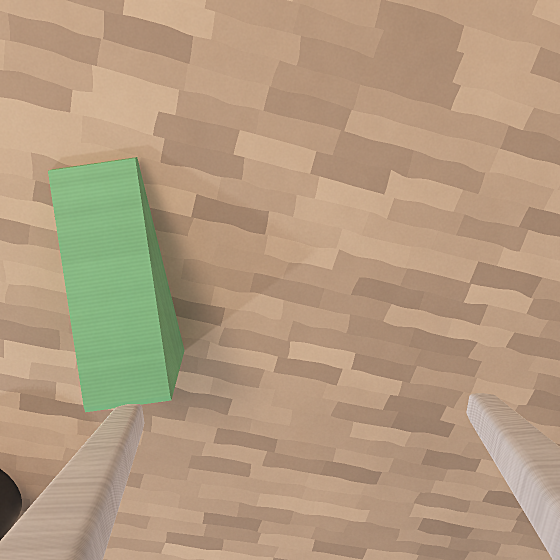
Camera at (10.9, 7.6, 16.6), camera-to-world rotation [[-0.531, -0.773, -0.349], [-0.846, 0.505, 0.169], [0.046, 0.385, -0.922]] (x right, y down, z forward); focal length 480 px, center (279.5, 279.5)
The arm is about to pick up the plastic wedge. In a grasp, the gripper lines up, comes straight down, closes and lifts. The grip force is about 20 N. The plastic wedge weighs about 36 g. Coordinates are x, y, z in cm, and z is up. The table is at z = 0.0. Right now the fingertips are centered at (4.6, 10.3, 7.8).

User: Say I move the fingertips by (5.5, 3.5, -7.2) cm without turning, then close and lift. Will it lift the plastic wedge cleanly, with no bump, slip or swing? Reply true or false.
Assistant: true

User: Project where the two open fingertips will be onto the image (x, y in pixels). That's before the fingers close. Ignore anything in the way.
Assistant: (3, 211) and (223, 208)

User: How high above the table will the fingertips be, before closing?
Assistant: 0.6 cm

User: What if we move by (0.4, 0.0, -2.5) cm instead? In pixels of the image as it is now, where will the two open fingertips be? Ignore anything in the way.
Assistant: (154, 343) and (423, 335)

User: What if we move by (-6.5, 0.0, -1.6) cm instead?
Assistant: (291, 527) and (530, 517)

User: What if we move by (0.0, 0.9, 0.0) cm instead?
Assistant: (109, 434) and (430, 423)

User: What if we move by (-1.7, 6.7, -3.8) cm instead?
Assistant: (38, 469) and (260, 461)
